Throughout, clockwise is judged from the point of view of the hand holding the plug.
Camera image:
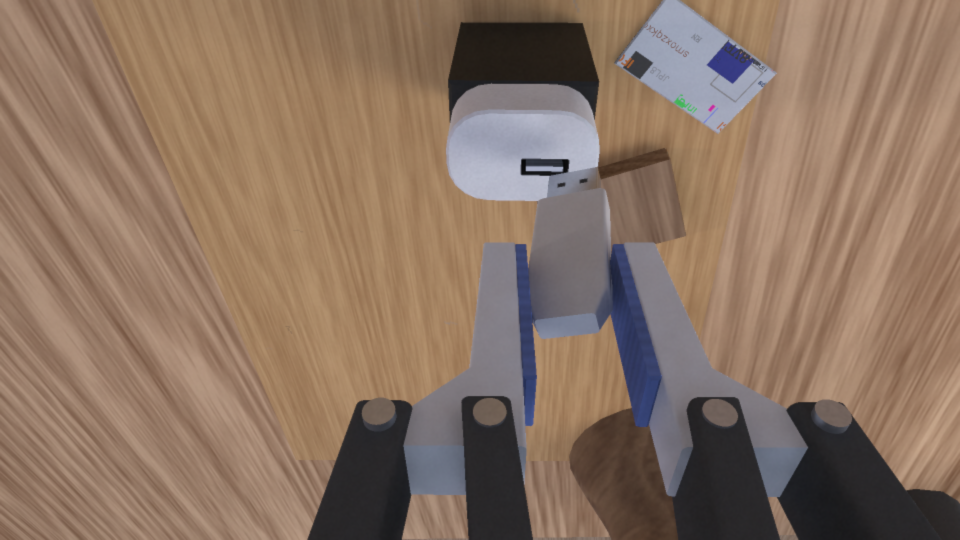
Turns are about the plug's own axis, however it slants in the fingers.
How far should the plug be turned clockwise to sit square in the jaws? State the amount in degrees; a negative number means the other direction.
17
